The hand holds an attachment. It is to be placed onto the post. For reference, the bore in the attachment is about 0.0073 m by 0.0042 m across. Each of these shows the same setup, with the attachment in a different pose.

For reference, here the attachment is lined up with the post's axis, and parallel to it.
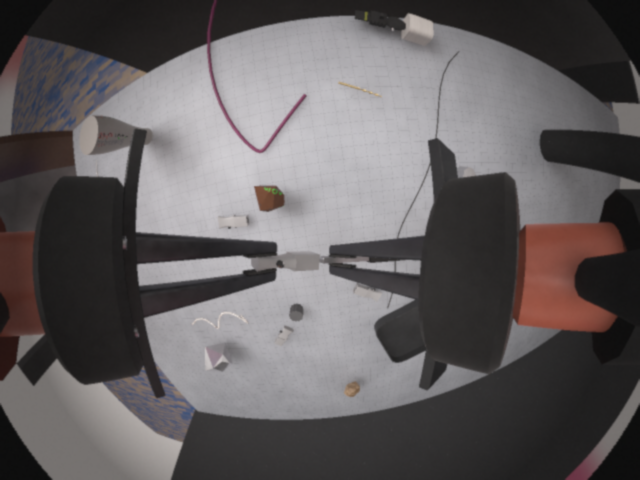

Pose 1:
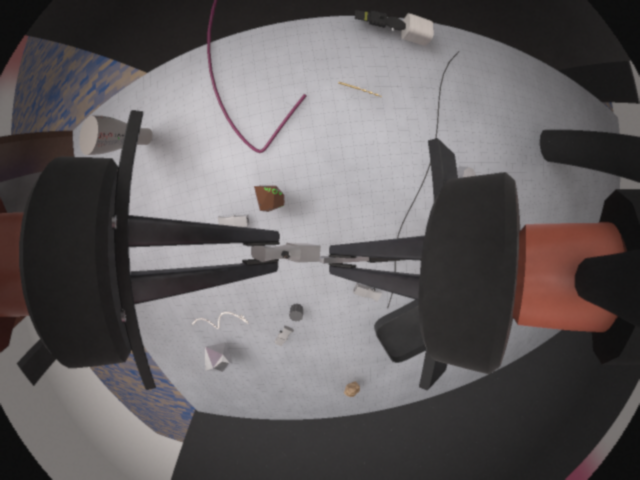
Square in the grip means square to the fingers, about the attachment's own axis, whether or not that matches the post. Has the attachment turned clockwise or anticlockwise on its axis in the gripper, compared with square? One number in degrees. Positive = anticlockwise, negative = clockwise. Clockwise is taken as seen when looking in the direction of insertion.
0
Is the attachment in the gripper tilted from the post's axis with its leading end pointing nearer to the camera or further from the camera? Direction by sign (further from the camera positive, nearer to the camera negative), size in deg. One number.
12
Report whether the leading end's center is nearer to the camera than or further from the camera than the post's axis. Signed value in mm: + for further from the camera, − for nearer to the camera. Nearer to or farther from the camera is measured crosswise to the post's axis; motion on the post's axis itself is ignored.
-1.3
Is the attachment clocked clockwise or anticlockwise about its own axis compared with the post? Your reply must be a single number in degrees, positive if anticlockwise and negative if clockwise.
0
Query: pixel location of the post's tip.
(319, 260)
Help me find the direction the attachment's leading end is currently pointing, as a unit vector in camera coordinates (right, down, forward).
[0.73, 0.03, 0.68]

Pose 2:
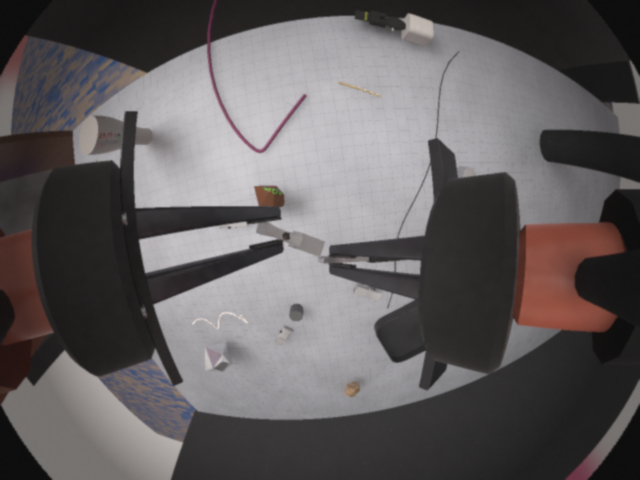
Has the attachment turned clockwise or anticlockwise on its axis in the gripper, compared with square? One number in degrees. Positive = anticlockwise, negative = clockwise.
0
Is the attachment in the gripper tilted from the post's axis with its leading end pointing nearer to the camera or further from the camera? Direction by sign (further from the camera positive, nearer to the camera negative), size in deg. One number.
4
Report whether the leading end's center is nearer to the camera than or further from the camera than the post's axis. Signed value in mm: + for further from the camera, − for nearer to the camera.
-2.1
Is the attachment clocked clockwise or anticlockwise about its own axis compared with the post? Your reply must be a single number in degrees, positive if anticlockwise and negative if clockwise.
0
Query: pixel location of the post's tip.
(319, 260)
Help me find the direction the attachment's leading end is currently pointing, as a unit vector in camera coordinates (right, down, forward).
[0.79, 0.30, 0.54]

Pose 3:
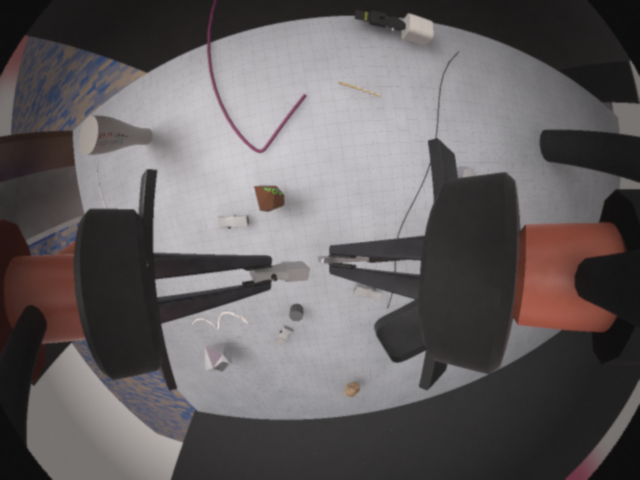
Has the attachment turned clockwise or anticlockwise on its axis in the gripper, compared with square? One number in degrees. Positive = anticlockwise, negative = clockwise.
-12
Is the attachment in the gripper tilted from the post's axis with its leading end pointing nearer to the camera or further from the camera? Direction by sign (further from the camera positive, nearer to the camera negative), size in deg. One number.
0
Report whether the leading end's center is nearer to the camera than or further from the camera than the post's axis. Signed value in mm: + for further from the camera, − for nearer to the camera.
21.6
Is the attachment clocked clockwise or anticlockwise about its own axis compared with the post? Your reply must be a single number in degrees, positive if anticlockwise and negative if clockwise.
-12
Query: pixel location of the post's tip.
(319, 260)
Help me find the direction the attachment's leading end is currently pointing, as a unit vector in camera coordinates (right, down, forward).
[0.85, 0.01, 0.52]

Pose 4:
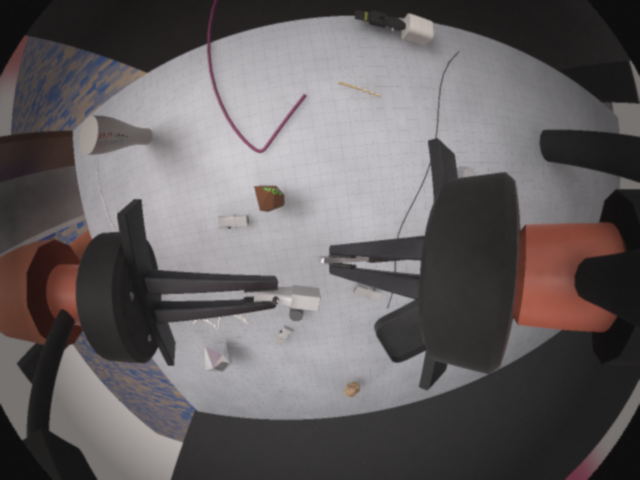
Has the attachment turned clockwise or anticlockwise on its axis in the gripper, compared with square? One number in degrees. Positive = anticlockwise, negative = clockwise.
9
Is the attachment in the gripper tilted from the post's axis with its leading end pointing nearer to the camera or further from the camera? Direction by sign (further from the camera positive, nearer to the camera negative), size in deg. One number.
-23
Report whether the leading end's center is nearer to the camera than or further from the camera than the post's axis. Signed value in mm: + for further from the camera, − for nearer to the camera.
-1.7
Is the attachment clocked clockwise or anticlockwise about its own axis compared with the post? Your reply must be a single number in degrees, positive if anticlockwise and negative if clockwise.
-12
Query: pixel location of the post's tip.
(319, 260)
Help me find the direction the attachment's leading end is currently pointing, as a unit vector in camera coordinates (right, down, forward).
[0.98, 0.14, 0.11]

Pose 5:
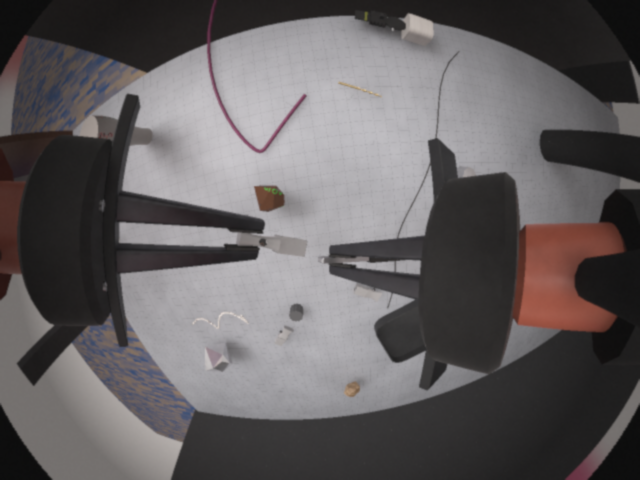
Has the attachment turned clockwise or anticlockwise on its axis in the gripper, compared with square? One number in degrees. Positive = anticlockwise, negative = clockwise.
14
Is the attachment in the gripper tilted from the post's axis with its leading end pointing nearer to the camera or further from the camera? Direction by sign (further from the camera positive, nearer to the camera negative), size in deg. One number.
-3
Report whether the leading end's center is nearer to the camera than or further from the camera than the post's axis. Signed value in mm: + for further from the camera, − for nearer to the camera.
-2.2
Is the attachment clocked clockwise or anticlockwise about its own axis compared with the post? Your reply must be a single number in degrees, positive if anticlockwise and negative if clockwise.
1
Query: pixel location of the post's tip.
(319, 260)
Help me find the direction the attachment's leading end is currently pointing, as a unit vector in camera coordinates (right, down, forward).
[0.87, 0.15, 0.46]

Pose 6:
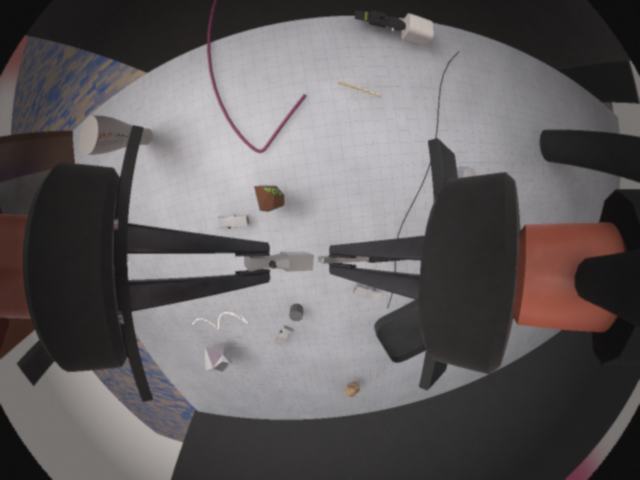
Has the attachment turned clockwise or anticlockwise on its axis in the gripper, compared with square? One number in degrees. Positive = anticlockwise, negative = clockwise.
-9
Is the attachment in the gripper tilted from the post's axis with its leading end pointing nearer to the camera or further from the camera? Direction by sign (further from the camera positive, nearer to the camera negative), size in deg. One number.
0
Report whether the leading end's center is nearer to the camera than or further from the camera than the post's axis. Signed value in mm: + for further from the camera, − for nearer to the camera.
-0.1
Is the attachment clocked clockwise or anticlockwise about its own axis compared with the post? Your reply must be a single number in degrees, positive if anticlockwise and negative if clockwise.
0
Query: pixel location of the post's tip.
(319, 260)
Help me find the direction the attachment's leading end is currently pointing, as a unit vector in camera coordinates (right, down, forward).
[0.85, 0.01, 0.52]

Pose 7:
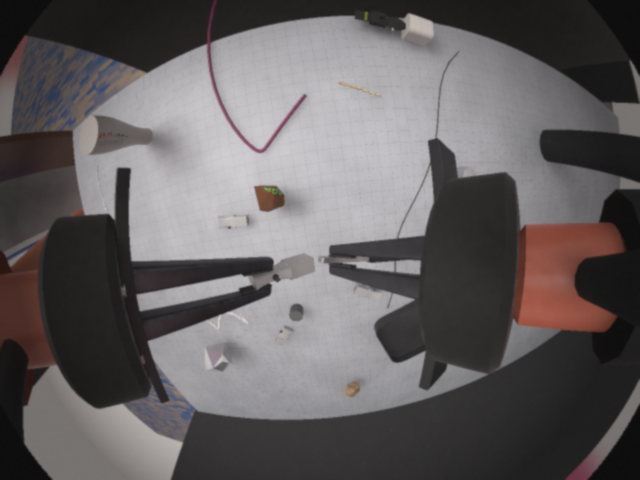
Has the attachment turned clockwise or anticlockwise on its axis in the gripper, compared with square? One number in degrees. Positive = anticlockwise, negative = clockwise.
6
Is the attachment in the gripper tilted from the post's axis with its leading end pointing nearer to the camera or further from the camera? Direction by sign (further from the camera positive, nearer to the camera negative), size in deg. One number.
-2
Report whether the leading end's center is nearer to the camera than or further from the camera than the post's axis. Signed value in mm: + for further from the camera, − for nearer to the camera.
2.3
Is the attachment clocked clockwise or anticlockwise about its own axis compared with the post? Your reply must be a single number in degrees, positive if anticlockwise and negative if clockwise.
-3
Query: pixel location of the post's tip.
(319, 260)
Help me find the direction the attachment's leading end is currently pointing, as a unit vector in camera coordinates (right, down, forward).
[0.83, -0.23, 0.50]
